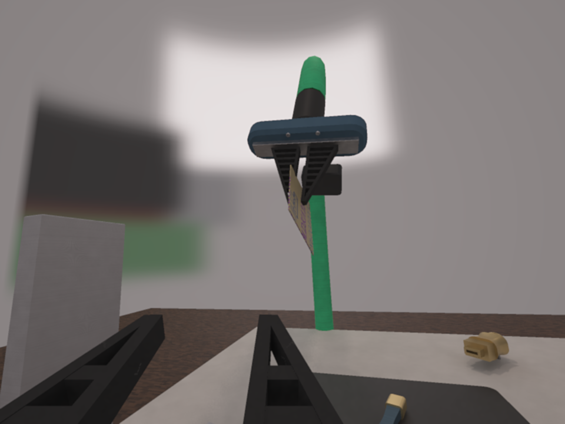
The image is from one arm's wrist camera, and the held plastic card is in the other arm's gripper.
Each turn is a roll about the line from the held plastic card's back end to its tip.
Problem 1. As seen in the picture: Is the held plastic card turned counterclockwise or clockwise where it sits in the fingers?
counterclockwise
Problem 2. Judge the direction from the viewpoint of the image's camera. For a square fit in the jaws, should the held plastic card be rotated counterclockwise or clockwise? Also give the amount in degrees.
18° clockwise
